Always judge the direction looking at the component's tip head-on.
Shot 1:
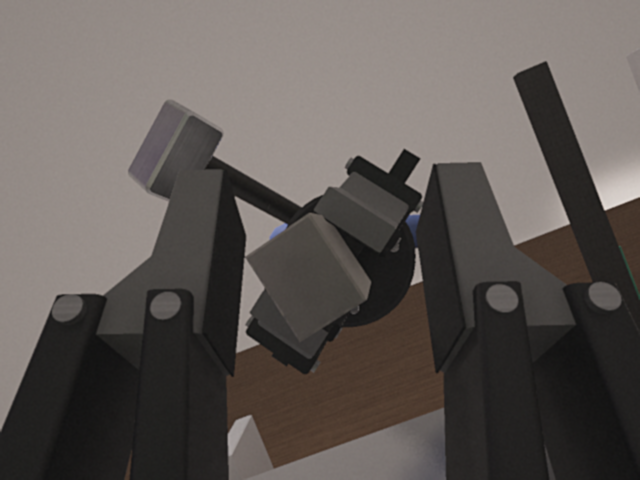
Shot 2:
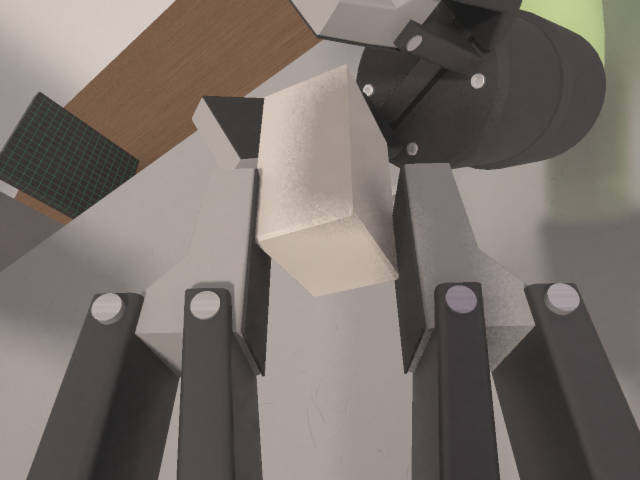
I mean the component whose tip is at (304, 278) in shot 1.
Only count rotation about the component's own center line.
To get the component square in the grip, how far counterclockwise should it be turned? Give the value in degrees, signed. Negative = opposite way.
24
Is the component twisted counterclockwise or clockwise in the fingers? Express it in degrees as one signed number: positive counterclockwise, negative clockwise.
-24
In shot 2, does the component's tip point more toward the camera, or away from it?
Away
